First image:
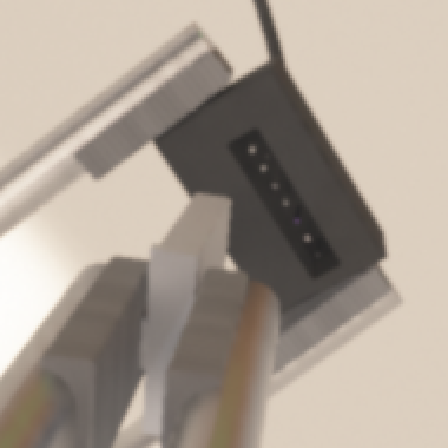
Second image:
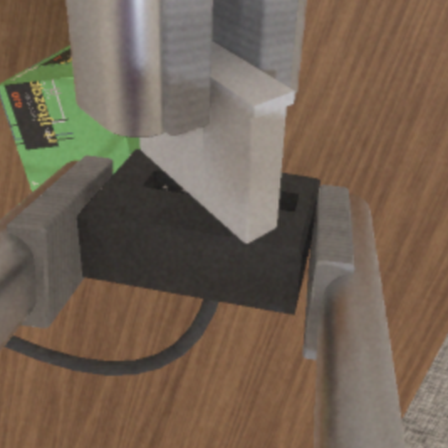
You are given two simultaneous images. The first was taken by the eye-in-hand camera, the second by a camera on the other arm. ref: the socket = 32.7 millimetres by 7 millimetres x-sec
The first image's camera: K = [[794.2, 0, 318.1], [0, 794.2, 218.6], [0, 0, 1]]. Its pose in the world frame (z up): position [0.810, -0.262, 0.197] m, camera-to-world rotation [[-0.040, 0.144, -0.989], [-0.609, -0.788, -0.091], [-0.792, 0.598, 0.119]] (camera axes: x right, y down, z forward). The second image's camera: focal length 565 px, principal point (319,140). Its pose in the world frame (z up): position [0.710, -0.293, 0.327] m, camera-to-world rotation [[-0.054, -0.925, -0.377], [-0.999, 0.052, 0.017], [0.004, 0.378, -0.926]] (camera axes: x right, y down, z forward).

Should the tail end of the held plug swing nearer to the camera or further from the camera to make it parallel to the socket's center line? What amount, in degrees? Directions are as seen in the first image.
4.4° nearer
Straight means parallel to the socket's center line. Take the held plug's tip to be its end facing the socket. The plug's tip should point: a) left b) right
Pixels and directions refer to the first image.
a
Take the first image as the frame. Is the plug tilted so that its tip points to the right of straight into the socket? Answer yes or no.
yes
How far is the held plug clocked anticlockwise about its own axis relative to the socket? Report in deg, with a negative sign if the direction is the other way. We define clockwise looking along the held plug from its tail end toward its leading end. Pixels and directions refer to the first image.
-37.4
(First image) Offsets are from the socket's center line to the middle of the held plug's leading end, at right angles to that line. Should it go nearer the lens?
Yes
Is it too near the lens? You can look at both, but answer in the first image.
No
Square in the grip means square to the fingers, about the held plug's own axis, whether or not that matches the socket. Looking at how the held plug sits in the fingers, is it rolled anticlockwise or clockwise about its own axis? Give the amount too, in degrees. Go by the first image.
0.1° anticlockwise
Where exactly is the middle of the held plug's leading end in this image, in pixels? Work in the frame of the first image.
(207,275)
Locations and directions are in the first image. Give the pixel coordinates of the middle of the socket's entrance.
(285,206)
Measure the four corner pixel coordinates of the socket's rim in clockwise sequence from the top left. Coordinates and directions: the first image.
(225,144), (256,126), (342,264), (312,280)
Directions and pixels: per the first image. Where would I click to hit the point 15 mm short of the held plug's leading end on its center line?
(186,314)
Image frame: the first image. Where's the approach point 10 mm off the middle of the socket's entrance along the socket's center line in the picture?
(282,223)
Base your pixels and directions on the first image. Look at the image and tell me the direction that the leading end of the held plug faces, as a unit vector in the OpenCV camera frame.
[0.10, -0.38, 0.92]
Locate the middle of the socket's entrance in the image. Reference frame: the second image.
(222,190)
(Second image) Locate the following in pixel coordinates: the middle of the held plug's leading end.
(204,186)
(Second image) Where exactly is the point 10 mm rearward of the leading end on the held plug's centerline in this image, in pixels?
(203,139)
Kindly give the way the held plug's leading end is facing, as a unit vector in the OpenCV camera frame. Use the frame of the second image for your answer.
[-0.10, 0.83, 0.55]
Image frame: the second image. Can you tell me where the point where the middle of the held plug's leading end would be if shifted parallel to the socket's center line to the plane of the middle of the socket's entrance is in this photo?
(203,239)
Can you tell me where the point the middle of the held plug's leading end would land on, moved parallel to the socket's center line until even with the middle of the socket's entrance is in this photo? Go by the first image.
(216,251)
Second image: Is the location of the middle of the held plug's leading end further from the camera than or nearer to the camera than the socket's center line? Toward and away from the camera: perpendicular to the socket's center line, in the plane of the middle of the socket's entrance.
Nearer
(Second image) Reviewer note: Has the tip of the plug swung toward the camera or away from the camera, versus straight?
The tip has swung 5.5° away from the camera.
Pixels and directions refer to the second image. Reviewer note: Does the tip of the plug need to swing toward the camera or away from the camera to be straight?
The tip needs to swing 5.5° toward the camera.
